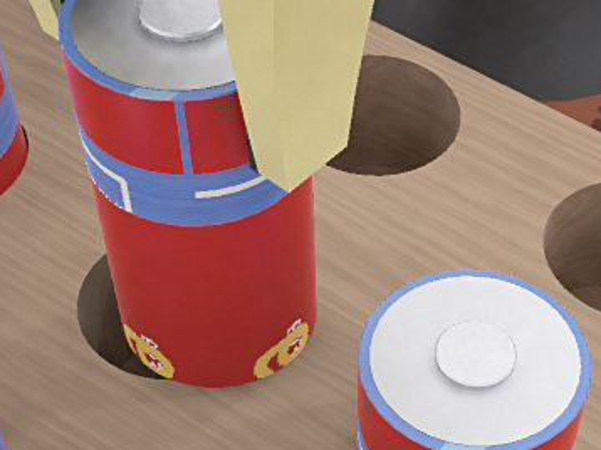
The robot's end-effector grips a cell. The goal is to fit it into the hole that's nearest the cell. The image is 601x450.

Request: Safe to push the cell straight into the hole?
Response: Not yet. Move the cell 7 mm left and 5 mm away from the camera. Then guide it straight in.
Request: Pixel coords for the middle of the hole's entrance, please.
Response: [177, 300]
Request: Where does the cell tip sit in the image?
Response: [220, 311]
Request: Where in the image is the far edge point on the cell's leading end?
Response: [209, 242]
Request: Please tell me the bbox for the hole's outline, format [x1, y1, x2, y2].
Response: [77, 227, 276, 379]
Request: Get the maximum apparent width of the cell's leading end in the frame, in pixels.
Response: 194
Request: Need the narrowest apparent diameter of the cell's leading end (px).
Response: 146
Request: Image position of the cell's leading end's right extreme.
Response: [315, 299]
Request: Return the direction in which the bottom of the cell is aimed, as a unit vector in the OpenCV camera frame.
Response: [-0.04, 0.59, 0.81]
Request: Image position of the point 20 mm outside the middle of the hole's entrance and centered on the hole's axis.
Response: [163, 220]
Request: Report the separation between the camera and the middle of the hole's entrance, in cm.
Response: 22.7 cm
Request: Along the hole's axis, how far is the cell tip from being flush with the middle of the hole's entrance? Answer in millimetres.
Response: 1 mm
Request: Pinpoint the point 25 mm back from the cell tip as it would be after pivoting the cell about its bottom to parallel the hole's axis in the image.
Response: [207, 210]
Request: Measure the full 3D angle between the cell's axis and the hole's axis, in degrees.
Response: 1
